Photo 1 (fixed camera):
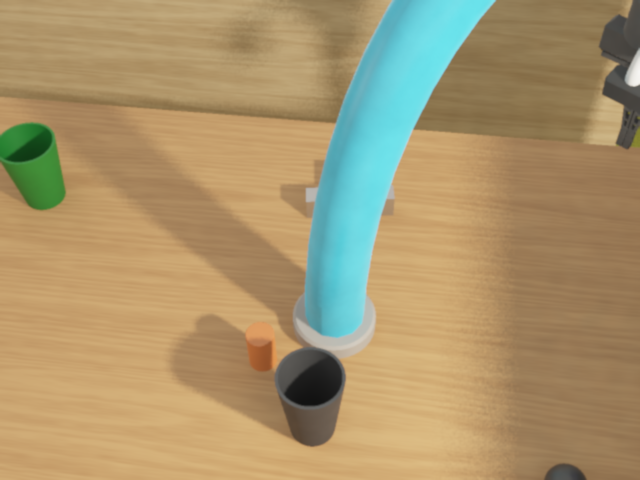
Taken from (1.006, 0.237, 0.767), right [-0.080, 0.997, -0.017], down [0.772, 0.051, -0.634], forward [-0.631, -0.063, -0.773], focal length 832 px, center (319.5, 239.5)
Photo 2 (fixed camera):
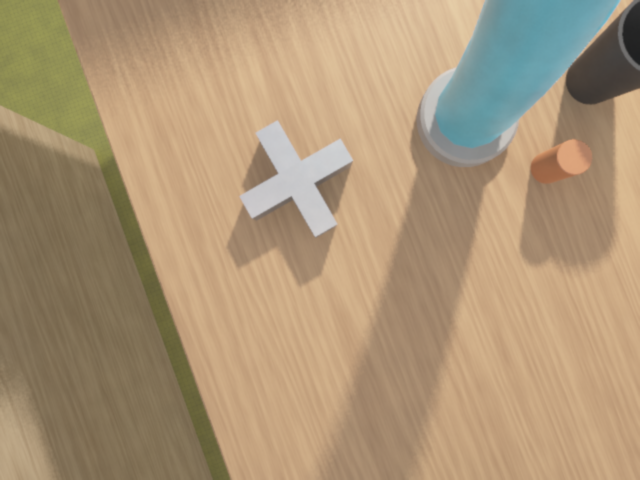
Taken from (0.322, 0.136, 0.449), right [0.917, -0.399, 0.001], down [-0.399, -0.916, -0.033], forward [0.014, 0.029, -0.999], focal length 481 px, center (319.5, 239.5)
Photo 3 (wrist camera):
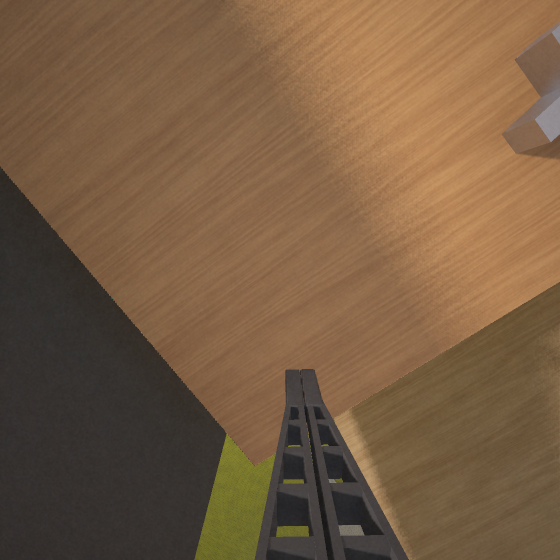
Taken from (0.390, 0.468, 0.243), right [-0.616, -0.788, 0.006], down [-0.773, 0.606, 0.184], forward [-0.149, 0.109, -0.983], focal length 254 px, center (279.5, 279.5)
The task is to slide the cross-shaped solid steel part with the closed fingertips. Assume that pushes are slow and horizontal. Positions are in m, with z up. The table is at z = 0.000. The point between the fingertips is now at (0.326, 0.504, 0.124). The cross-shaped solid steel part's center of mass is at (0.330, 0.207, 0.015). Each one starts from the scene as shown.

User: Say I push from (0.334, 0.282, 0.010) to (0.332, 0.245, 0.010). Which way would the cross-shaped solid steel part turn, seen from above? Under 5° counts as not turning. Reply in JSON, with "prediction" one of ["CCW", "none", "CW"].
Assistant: {"prediction": "none"}

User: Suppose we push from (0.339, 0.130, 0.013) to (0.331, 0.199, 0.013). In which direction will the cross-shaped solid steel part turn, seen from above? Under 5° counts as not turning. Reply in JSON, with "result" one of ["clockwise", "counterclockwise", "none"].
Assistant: {"result": "none"}

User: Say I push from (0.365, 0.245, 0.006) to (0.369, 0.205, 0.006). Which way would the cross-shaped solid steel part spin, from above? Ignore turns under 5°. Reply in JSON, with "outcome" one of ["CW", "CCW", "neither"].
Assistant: {"outcome": "CW"}
